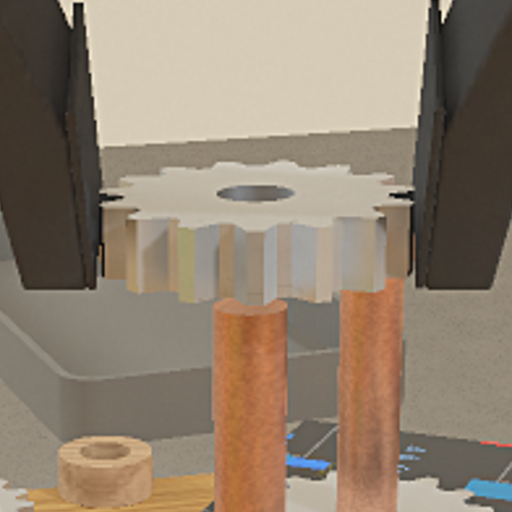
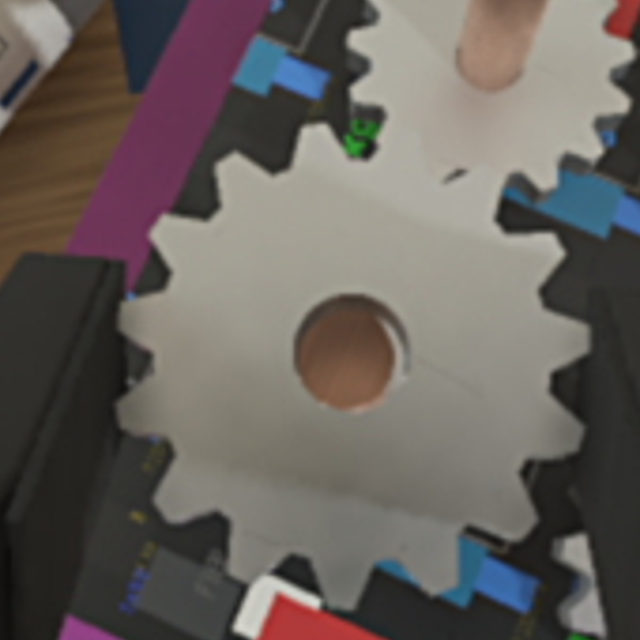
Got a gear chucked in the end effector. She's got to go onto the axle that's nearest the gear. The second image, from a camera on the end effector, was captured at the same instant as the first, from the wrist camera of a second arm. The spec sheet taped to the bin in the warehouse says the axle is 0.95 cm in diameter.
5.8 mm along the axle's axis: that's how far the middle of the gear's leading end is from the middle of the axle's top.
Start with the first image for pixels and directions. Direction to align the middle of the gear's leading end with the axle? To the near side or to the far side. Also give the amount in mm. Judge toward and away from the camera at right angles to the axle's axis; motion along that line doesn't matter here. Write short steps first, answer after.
Lower end at (255, 263), axle at (250, 305)
Gap along the axis ≈ 5.8 mm
Pushed straight on, it lands at (255, 308)
Its miss has a component of 2.9 px to the near side
Scale that way ≈ 2.12 px/mm
Offset = 2.9 / 2.12 = 1.4 mm
So: Far side, 1.4 mm

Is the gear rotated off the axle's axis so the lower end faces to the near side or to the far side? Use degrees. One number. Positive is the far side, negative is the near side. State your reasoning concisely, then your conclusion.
Lower end at (255, 263)
10 mm back along its center line: (255, 185)
If it were straight, that would be at (255, 185)
The difference has a component of 0.0 px to the far side
At about 1.73 px/mm, that's 0.0 / 1.73 = 0.0 mm
Its top leans asin(0.0 / 10) = 0° that way
So: 0
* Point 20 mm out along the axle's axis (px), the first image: (251, 149)
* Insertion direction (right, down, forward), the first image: [0.03, 0.94, 0.34]
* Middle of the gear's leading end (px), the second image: (350, 364)
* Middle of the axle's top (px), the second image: (344, 356)
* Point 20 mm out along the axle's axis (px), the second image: (345, 325)
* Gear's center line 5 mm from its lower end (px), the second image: (351, 357)
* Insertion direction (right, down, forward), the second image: [0.01, 0.32, 0.95]
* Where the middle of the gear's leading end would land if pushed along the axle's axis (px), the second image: (350, 372)

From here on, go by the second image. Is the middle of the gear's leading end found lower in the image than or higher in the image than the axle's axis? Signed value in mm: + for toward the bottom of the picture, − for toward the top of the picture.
+1.4

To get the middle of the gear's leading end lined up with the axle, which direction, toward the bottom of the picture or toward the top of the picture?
Up
